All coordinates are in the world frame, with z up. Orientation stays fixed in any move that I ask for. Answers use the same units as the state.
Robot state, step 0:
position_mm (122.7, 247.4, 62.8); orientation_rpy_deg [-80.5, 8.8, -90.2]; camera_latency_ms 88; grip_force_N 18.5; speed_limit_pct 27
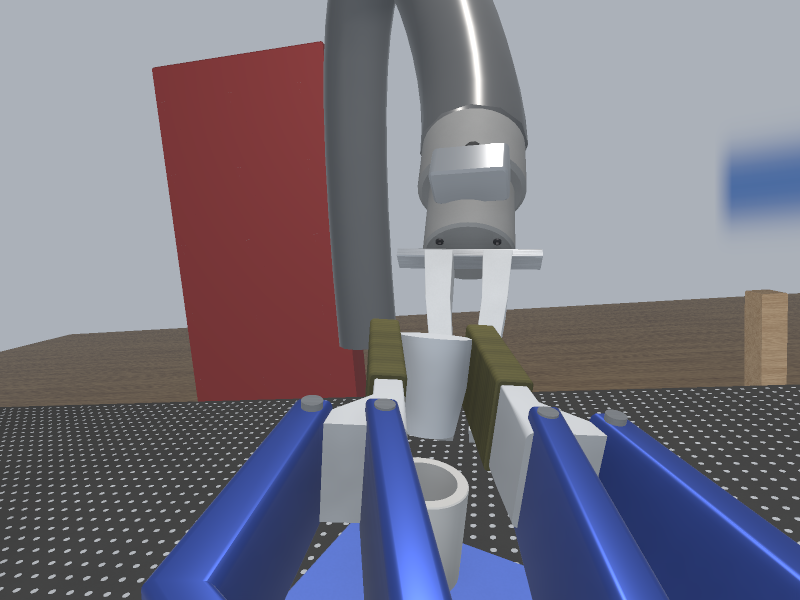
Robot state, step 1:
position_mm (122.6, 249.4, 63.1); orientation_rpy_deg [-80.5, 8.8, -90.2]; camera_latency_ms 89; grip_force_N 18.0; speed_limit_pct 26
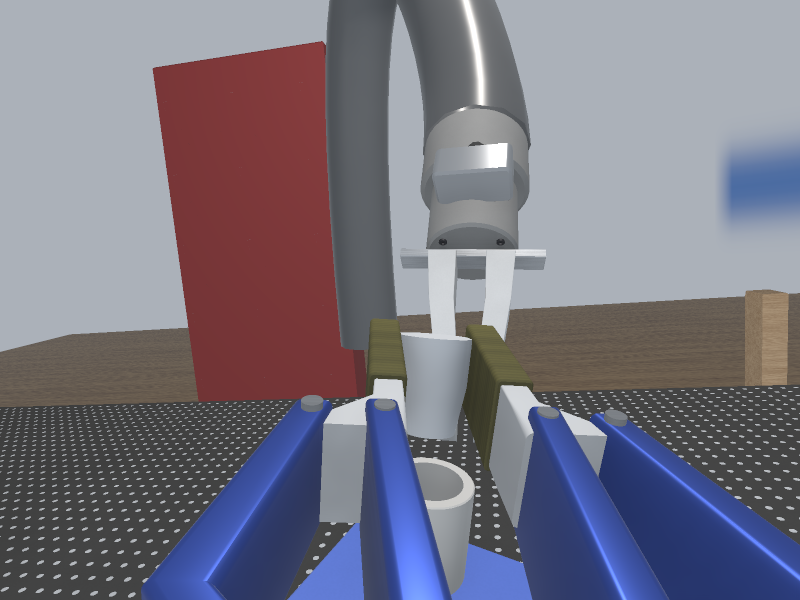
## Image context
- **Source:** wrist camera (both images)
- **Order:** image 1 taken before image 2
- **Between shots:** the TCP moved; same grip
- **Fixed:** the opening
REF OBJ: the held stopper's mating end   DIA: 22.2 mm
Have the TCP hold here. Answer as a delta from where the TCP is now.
(0.0, 0.0, 0.0)

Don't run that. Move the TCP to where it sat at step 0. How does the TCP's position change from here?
(0.1, -2.0, -0.3)
